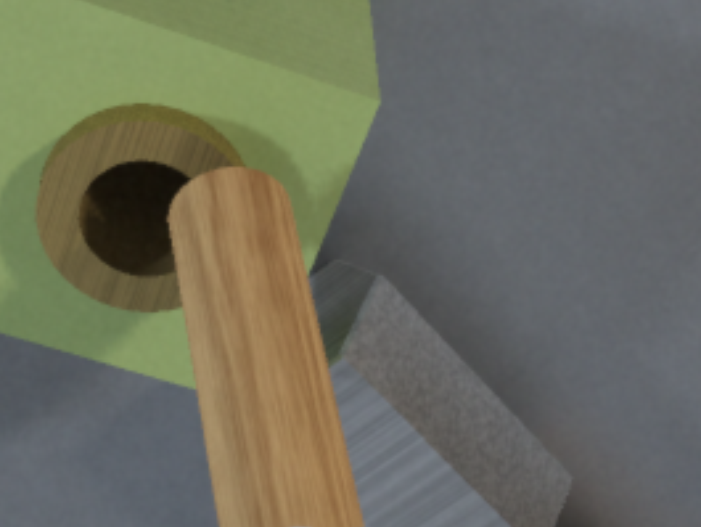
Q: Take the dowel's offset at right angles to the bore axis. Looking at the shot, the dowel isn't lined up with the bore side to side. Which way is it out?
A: Right
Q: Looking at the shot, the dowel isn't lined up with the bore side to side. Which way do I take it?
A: Left
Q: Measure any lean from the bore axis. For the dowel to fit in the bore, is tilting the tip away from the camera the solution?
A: Yes
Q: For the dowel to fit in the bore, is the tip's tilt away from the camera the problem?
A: No
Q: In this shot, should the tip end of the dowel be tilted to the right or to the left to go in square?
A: It should be tilted to the right.
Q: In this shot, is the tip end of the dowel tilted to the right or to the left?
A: It's tilted to the left.
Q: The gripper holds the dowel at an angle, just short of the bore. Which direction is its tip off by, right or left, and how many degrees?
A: Left, 9 degrees
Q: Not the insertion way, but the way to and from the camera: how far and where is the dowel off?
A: 3.3 mm too close to the camera
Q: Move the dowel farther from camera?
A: Yes
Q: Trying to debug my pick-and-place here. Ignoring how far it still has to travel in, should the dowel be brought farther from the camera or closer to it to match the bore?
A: Farther
